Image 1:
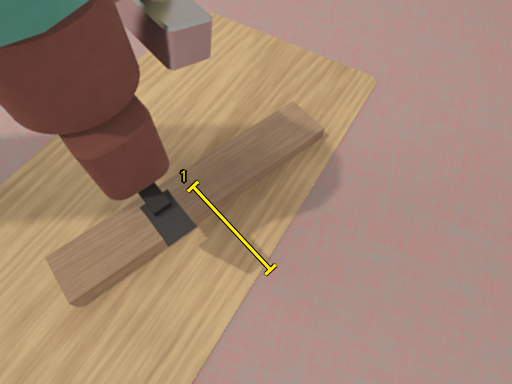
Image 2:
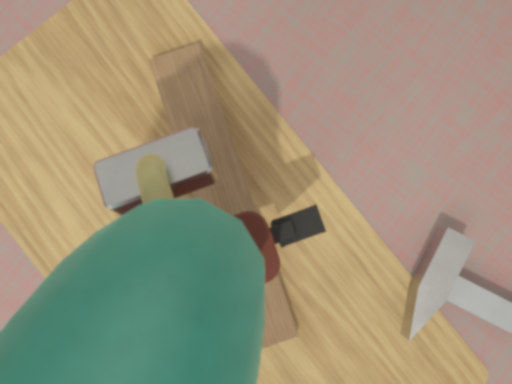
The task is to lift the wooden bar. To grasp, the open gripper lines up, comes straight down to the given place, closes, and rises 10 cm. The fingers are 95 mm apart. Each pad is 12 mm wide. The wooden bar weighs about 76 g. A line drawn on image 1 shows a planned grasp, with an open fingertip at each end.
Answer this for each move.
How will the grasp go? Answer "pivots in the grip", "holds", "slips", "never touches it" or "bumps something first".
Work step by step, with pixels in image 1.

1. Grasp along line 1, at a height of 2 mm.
Open fingertips: [193, 186] and [270, 269]
Way in: a finger hits the wooden bar at [184, 183].
Answer: bumps something first
